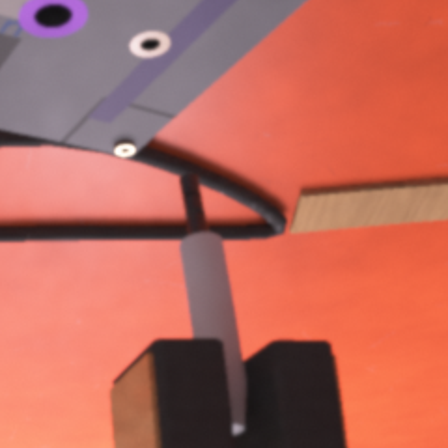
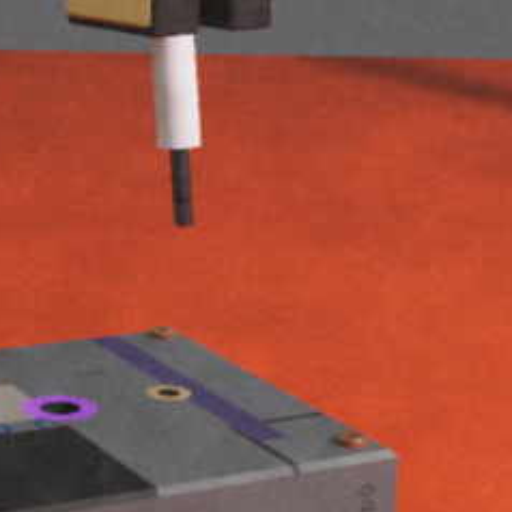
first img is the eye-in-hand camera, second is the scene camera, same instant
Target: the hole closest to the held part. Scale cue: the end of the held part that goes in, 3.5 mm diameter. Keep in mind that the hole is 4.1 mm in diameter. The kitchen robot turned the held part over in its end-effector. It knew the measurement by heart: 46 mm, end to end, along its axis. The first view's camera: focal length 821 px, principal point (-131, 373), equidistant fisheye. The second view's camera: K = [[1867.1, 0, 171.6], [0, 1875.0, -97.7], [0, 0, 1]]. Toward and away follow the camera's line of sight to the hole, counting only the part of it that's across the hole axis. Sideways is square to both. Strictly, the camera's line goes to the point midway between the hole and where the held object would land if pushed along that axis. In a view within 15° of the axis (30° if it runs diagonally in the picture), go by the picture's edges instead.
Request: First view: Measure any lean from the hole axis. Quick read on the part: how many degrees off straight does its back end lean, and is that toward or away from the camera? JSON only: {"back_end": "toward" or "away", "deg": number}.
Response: {"back_end": "toward", "deg": 6.9}
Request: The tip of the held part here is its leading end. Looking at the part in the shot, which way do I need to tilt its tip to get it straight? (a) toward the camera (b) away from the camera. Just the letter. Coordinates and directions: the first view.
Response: a
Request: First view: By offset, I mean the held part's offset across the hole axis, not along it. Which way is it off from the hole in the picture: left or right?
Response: Right
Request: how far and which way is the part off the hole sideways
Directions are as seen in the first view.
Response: 2.0 mm right
